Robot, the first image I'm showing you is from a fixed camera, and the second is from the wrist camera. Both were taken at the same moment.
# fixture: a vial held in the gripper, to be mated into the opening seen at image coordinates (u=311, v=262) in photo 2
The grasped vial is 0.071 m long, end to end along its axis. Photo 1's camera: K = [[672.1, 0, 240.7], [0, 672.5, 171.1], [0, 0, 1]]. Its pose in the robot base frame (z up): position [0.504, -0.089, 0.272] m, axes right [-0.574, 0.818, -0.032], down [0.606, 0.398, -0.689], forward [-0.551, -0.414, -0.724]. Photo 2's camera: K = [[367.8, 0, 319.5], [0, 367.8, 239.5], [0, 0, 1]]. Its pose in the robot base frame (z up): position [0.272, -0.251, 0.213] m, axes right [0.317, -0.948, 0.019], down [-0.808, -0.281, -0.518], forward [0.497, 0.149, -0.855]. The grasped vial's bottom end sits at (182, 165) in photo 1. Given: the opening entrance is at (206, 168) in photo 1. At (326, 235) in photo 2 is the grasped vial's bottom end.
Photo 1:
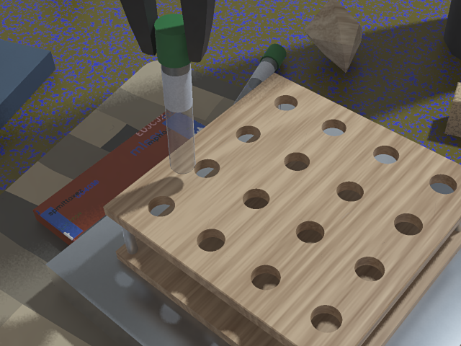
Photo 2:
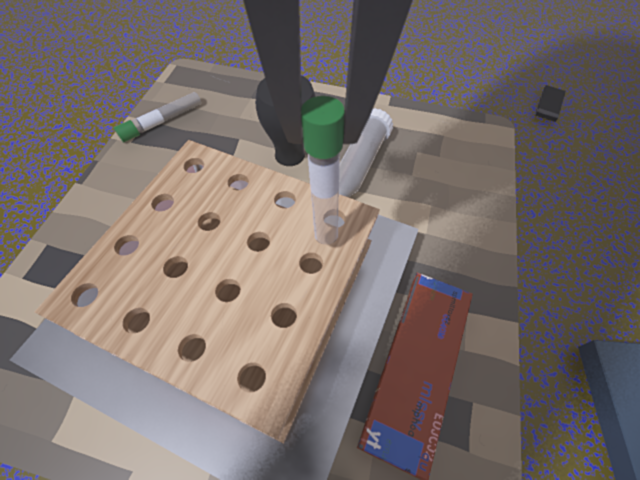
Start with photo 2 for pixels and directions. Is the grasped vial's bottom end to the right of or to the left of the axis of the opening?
right
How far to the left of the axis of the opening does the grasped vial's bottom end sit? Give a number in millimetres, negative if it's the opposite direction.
-6.7
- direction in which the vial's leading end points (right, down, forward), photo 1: [-0.02, 0.68, 0.73]
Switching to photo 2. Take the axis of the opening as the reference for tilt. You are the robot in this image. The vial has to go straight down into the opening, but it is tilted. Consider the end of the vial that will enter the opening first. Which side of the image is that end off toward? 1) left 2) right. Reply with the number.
2
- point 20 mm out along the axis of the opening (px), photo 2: (311, 241)
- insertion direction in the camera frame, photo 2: [-0.02, 0.52, 0.85]
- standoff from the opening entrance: 9.3 mm
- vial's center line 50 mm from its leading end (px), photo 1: (176, 72)
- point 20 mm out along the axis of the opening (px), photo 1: (203, 135)
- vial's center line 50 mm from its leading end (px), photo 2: (323, 159)
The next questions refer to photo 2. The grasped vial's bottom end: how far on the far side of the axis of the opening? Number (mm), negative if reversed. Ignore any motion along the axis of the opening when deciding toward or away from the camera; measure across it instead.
9.6
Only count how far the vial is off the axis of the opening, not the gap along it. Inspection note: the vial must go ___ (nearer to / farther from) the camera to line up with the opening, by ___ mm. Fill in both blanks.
Nearer to, 9.6 mm
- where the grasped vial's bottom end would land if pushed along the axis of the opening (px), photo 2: (325, 245)
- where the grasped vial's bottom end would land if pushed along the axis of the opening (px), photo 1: (184, 180)
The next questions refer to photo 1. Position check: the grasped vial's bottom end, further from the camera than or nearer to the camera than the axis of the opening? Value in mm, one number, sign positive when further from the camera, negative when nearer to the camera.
-5.8
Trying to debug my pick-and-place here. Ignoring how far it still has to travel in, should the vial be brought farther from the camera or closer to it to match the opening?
Farther
